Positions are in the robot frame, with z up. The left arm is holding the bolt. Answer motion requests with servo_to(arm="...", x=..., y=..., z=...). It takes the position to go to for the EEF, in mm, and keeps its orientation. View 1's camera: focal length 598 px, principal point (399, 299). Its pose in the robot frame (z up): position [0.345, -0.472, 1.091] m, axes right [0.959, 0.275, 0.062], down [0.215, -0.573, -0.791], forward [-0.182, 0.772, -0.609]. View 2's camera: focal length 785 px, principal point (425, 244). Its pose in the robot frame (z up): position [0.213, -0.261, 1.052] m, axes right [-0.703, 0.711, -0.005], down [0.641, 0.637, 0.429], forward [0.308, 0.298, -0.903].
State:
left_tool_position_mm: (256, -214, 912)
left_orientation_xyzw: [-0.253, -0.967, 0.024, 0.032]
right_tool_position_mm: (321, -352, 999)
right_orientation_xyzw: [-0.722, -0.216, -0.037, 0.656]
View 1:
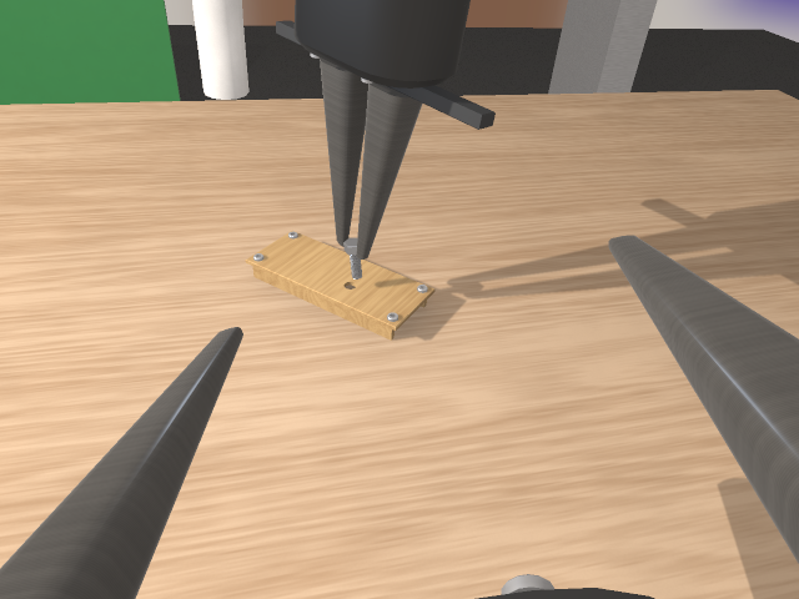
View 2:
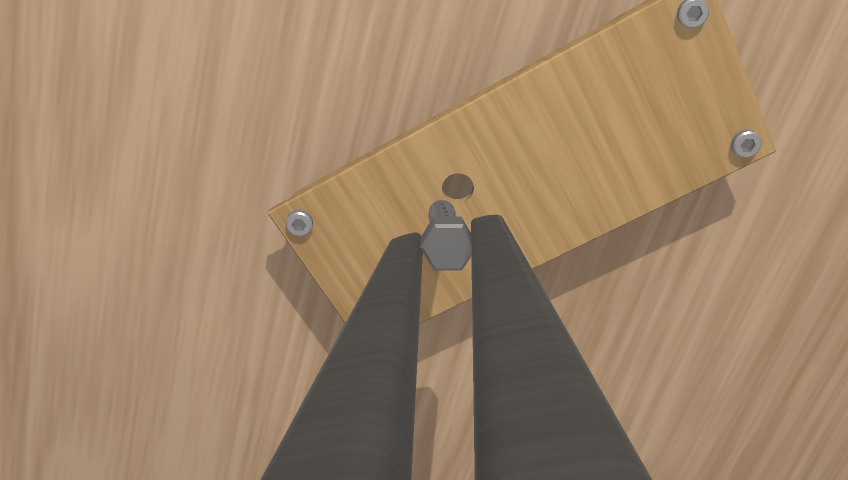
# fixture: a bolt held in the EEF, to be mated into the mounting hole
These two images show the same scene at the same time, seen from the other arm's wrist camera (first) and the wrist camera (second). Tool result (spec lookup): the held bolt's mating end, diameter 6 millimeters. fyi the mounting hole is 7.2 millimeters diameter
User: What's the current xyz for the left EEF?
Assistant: (256, -214, 912)
